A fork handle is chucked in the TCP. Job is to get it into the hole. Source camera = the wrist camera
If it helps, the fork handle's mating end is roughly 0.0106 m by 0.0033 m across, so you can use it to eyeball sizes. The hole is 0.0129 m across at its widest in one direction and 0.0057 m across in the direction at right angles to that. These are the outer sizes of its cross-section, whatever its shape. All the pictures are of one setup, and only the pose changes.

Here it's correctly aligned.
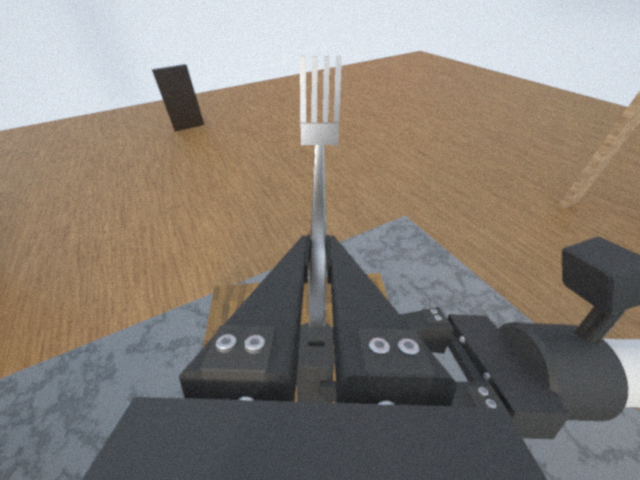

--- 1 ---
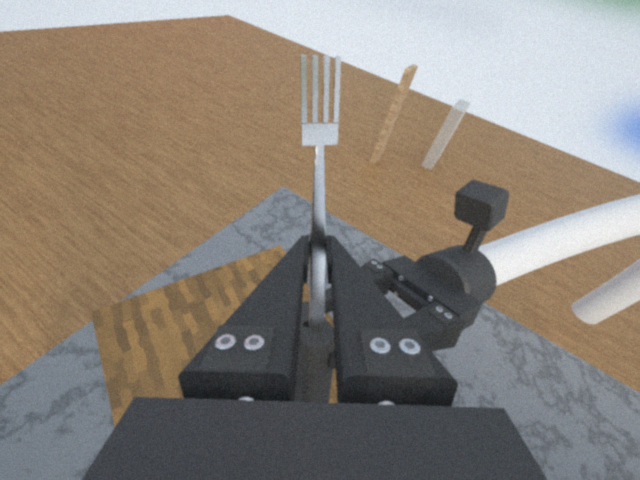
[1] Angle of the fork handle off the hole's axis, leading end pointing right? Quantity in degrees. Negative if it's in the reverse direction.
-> 3

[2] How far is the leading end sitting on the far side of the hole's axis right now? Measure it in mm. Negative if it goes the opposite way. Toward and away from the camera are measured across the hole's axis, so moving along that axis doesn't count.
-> -7.0

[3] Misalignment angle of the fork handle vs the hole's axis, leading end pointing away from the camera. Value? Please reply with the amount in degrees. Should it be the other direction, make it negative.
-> -4
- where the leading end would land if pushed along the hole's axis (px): (316, 330)

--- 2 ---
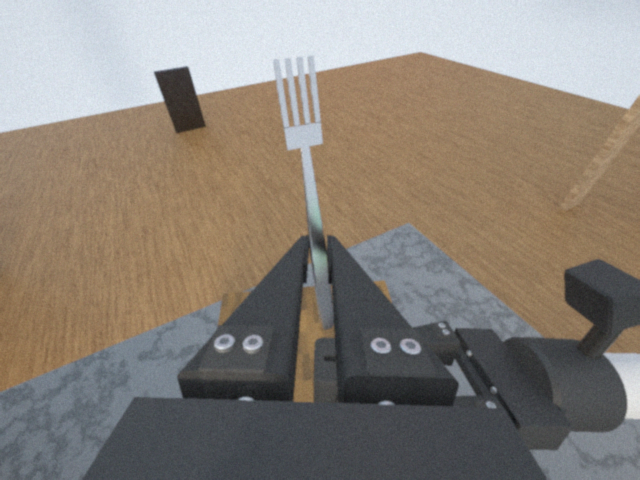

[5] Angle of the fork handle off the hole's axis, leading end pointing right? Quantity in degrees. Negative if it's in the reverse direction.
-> 7

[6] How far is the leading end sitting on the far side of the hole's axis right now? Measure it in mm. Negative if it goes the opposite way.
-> -2.6

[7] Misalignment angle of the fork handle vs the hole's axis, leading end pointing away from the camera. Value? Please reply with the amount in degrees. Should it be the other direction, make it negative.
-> 2
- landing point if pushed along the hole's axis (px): (326, 361)

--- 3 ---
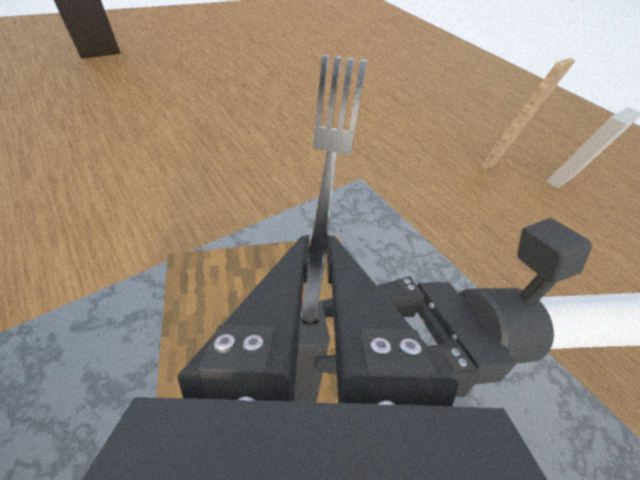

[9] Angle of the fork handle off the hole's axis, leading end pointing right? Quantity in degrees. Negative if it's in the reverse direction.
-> 0

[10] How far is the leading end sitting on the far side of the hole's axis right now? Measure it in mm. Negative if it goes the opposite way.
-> -2.0

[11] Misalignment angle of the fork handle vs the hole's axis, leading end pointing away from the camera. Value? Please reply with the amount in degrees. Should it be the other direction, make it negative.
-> 0
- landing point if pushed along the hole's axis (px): (307, 323)

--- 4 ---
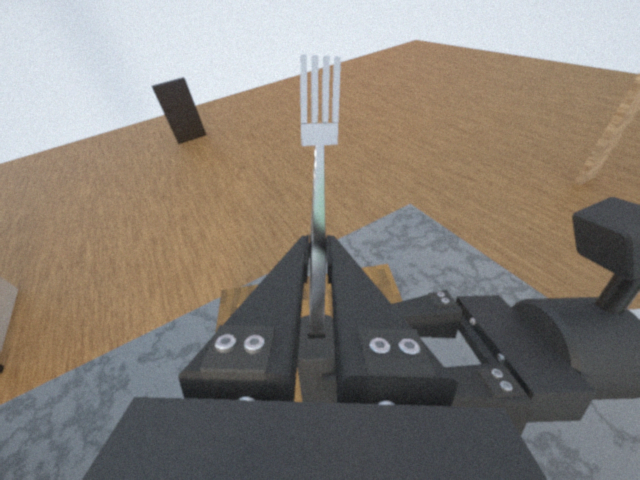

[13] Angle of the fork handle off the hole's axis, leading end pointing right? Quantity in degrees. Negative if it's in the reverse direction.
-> -5

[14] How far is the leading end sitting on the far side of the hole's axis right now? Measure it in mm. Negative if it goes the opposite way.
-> 4.6

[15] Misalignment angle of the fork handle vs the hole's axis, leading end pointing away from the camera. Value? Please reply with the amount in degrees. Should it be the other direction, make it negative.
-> 0
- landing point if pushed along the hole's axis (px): (316, 330)

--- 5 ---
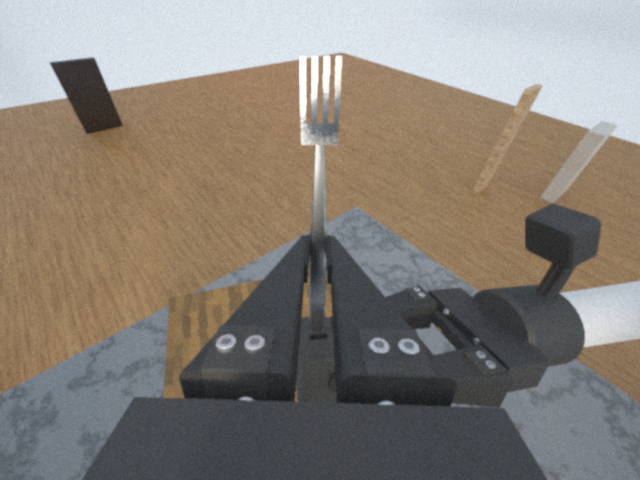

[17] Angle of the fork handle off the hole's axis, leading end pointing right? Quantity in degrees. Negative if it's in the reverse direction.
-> 0

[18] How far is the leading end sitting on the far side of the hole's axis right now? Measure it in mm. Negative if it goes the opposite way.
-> 4.5

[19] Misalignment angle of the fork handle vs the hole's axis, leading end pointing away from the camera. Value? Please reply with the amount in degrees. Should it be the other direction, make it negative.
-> 0
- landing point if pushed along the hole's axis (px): (316, 331)

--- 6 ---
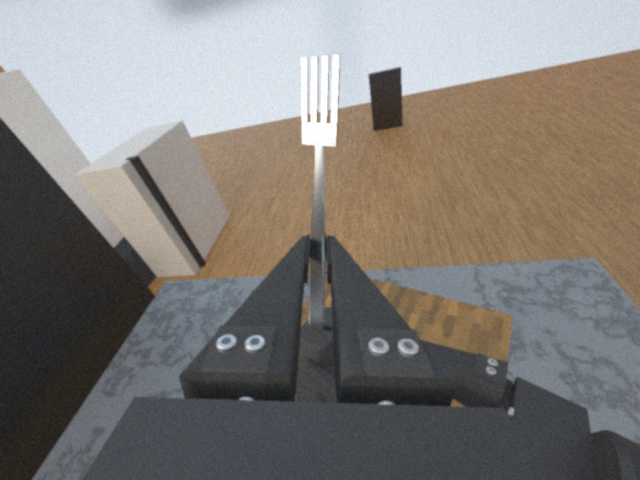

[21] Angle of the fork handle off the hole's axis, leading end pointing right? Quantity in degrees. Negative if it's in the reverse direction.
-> 0

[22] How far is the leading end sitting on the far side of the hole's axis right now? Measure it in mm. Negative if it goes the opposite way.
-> -6.7

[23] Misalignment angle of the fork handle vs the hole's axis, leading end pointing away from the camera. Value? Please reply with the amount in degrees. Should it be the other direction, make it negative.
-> 0
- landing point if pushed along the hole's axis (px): (316, 332)

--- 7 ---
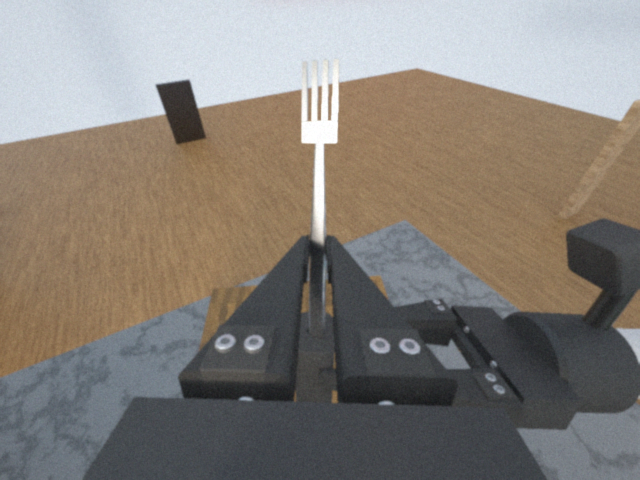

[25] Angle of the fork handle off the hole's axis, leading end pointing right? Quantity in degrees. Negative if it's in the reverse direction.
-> 0

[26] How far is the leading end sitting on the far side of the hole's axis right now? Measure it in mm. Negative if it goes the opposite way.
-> -7.1

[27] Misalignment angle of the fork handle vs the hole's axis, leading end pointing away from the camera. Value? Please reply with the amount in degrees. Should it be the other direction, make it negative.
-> -5
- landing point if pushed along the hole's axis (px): (316, 338)
